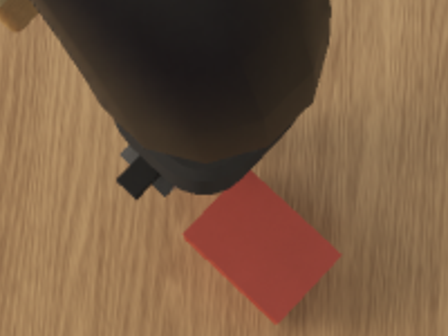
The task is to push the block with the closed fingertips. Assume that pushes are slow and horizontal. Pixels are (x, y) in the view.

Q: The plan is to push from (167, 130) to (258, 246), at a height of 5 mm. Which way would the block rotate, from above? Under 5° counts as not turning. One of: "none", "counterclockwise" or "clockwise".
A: none
